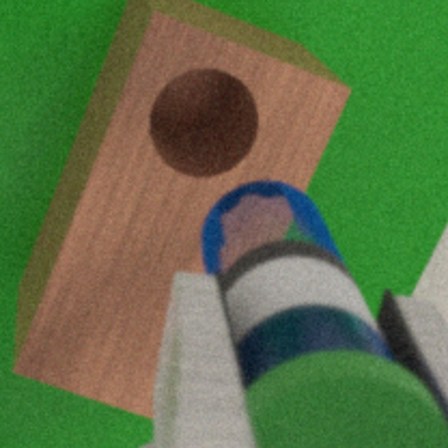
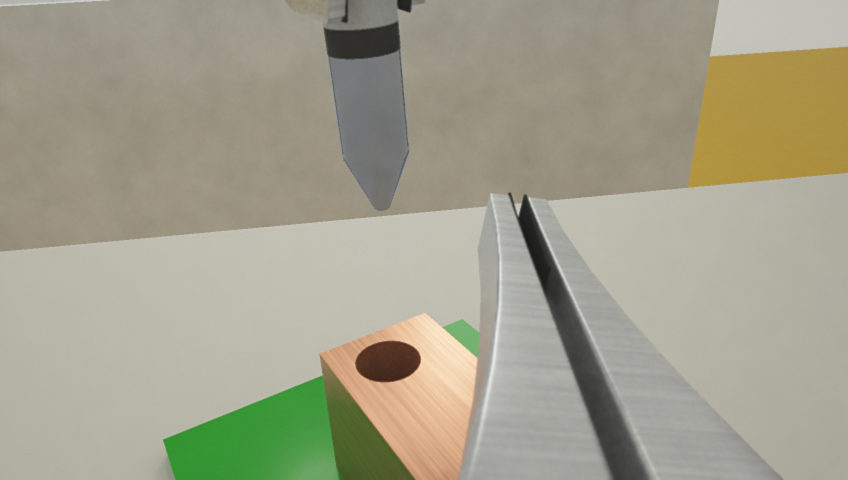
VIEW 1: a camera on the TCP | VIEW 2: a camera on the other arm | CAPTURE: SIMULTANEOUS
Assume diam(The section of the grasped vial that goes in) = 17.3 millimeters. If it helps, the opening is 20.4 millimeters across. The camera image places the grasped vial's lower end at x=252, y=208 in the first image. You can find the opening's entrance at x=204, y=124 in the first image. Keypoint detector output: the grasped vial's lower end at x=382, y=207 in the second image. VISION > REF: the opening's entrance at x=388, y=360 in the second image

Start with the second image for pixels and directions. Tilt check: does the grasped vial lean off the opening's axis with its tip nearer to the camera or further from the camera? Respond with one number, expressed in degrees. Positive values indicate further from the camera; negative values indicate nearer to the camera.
2
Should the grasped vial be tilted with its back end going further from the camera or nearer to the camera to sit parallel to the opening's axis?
further
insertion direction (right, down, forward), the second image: [0.04, 0.89, 0.46]
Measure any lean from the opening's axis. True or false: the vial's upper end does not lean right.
true
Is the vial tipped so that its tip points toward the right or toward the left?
Its tip points toward the right.
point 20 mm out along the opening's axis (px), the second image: x=383, y=306
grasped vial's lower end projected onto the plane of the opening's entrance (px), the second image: x=394, y=359
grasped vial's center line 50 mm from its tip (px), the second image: x=359, y=13
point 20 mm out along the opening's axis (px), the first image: x=217, y=149
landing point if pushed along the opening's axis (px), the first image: x=211, y=130
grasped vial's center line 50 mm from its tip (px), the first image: x=293, y=336
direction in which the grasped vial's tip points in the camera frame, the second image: [0.07, 0.87, 0.50]
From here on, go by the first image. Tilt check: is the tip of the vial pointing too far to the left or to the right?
right
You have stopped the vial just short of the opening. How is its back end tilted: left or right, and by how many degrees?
Left, 3°
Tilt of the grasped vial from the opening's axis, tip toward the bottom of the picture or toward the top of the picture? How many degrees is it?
0°
